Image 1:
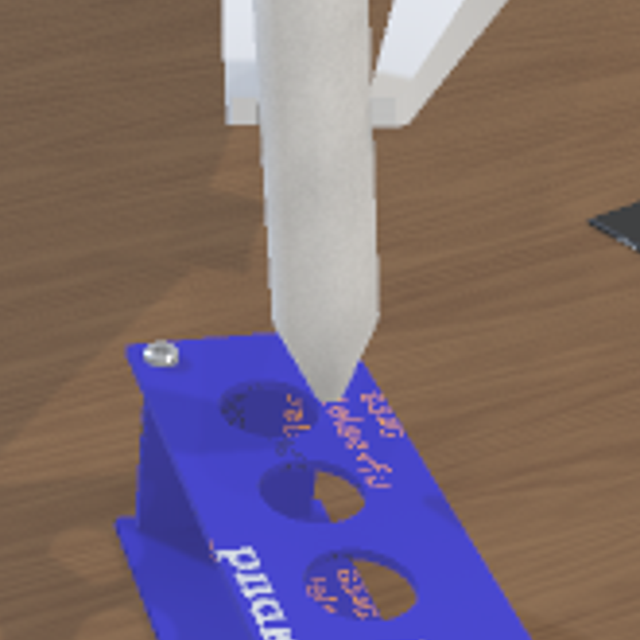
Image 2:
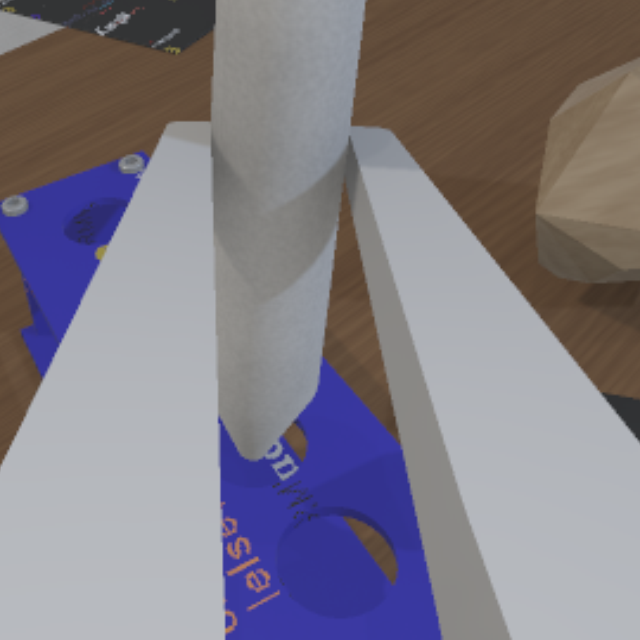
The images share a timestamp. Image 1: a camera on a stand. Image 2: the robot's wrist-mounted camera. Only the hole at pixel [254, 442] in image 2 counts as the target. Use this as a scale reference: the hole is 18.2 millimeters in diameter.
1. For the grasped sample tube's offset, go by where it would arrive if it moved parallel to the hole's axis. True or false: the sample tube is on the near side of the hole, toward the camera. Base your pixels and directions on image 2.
True

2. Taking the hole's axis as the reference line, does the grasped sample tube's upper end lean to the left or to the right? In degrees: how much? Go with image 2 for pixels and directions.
Right, 8 deg
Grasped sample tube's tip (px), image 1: [329, 395]
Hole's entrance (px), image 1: [312, 490]
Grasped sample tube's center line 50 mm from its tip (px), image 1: [316, 133]
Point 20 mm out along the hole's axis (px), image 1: [324, 393]
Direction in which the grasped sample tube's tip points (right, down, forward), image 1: [0.15, 0.86, 0.49]
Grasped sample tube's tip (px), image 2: [252, 448]
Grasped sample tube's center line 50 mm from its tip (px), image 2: [275, 179]
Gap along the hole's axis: 12.1 mm
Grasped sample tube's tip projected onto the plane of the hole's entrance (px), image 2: [258, 500]
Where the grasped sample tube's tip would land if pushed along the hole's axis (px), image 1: [322, 452]

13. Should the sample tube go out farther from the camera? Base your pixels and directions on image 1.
No
